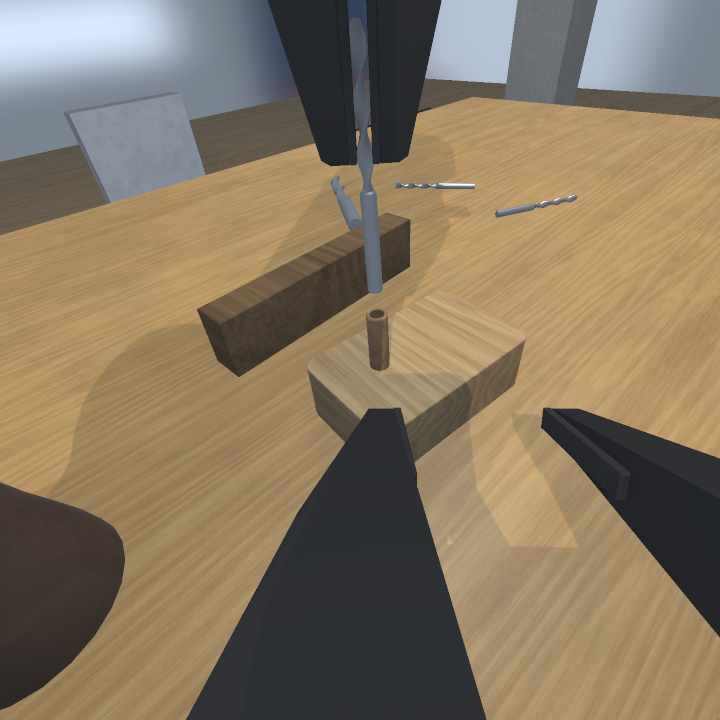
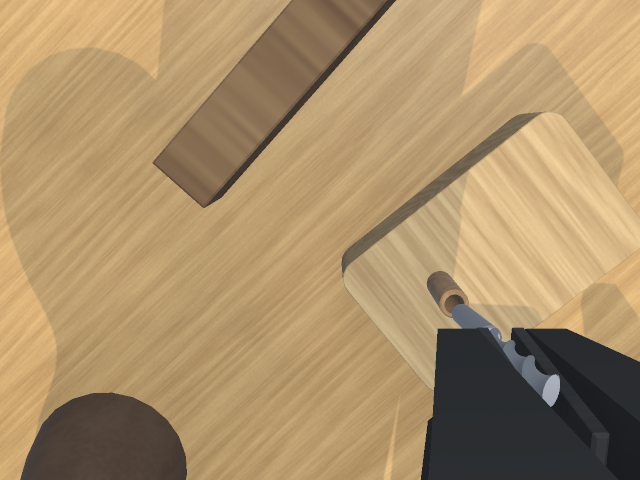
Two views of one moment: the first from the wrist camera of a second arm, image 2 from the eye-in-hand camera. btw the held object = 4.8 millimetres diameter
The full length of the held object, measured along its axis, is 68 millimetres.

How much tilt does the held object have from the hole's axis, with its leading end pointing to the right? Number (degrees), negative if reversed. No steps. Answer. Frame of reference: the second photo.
1.1

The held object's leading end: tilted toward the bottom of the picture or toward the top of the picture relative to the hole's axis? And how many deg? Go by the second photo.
Down, 6.7°

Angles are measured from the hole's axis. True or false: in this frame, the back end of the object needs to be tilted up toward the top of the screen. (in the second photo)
False
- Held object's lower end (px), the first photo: (375, 290)
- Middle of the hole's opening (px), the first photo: (376, 313)
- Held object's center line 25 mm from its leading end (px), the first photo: (369, 211)
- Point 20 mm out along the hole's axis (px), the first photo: (373, 259)
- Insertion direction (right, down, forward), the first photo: [0.07, 0.75, 0.66]
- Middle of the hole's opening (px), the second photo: (454, 304)
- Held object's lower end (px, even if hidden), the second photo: (461, 313)
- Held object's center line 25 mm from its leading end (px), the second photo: (483, 332)
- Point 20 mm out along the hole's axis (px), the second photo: (471, 327)
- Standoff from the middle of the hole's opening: 8.9 mm
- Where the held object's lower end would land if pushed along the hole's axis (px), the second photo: (454, 303)
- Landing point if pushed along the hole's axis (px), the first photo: (376, 313)
